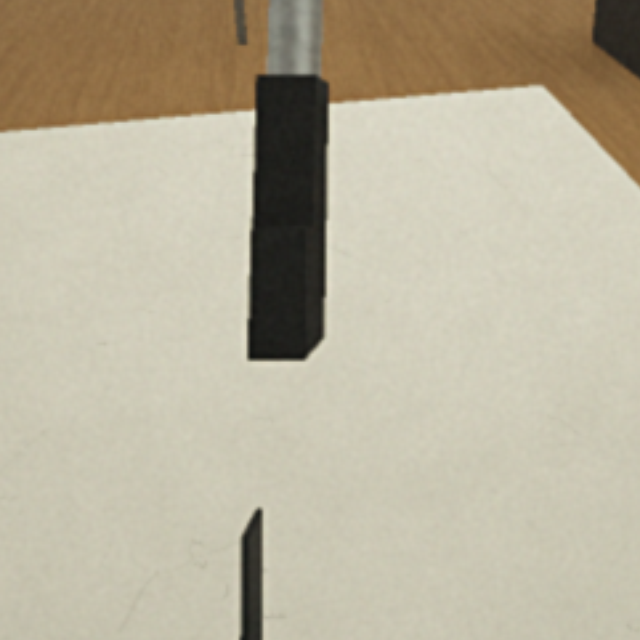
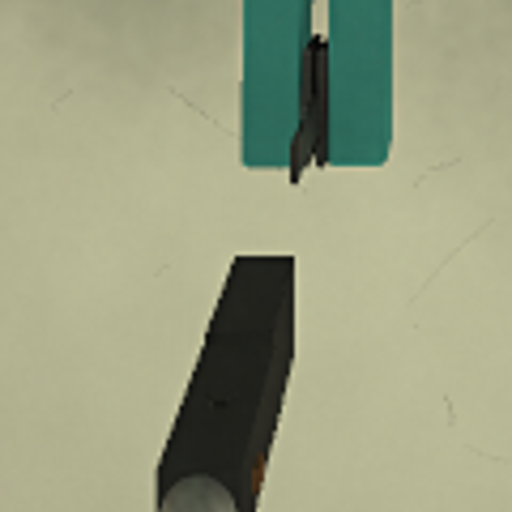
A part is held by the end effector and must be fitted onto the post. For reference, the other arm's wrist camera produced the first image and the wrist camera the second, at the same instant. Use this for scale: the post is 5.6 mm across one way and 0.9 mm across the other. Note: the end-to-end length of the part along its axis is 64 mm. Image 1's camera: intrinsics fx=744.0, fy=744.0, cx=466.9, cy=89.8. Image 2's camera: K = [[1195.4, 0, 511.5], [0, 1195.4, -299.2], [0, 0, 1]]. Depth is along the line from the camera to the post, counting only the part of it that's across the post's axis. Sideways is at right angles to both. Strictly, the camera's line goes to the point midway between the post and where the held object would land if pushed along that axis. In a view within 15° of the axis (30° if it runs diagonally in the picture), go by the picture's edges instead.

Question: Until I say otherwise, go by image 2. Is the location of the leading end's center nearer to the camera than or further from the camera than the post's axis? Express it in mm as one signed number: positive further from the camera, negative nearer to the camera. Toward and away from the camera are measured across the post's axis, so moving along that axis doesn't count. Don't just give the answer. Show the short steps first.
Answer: Image 2: leading end at [264, 305], post at [294, 162]
Image 1: leading end at [288, 350], post at [252, 521]
Let g be the gap along the axis, d the offset away from image 2's camera, and s the offset to the right in image 2
s ≈ 2.9 mm
In image 2 it looks 14.1 mm out along the axis: 0.34 g + 0.94 d - 0.03 s = 14.1
In image 1 it looks 16.6 mm out along the axis: 0.88 g + 0.37 d + 0.28 s = 16.6
Solving: g = 13.7 mm, d = 10.1 mm
Answer: 10.1
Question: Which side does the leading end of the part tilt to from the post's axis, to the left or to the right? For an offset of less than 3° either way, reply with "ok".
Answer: ok
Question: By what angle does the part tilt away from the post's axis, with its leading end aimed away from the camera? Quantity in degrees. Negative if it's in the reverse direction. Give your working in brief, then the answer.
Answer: Leading end at [264, 305]
20 mm back along its center line: [226, 428]
If it were straight, that would be at [226, 408]
The difference has a component of 19.5 px further from the camera
At about 11.42 px/mm, that's 19.5 / 11.42 = 1.7 mm
Its tail end leans asin(1.7 / 20) = 5° that way, so its leading end points nearer to the camera
Answer: -5
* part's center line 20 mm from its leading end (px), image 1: [292, 174]
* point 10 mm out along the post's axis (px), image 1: [252, 420]
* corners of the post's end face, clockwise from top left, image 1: [255, 506], [264, 506], [248, 536], [239, 536]
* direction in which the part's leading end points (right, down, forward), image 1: [0.00, 0.99, -0.12]
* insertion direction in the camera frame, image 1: [0.00, 1.00, -0.02]
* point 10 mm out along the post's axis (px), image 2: [280, 193]
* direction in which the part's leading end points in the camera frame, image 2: [-0.04, -0.05, 1.00]
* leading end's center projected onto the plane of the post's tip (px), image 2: [284, 252]
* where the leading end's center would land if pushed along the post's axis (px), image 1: [287, 470]
